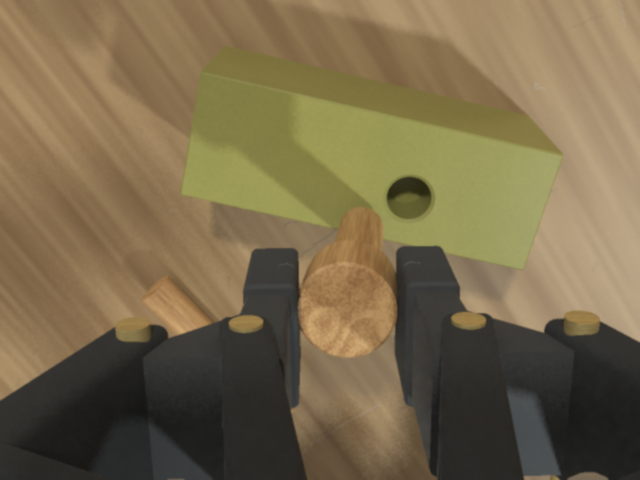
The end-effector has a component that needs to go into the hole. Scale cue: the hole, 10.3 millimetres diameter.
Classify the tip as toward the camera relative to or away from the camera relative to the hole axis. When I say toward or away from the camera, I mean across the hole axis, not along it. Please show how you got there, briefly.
Tip at (361, 228), hole at (409, 199)
Gap along the axis ≈ 2.8 mm
Pushed straight in, it lands at (361, 224)
Its miss has a component of 18.6 px away from the camera
Scale that way ≈ 4.09 px/mm
Offset = 18.6 / 4.09 = 4.5 mm
Answer: Away

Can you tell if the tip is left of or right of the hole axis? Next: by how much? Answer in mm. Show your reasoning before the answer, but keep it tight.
Tip at (361, 228), hole at (409, 199)
Gap along the axis ≈ 2.8 mm
Pushed straight in, it lands at (361, 224)
Its miss has a component of 50.6 px left
Scale that way ≈ 4.37 px/mm
Offset = 50.6 / 4.37 = 11.6 mm
Answer: Left, 11.6 mm

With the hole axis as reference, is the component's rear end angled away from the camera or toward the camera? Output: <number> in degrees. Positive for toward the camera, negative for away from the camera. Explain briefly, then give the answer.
Tip at (361, 228)
50 mm back along its center line: (347, 305)
If it were straight, that would be at (365, 332)
The difference has a component of 28.7 px toward the camera
At about 5.26 px/mm, that's 28.7 / 5.26 = 5.5 mm
Its rear end leans asin(5.5 / 50) = 6° that way, so its tip points away from the camera
Answer: 6
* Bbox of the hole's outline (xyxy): [386, 177, 431, 220]
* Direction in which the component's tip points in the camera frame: [0.10, -0.27, 0.96]
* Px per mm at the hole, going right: 4.4
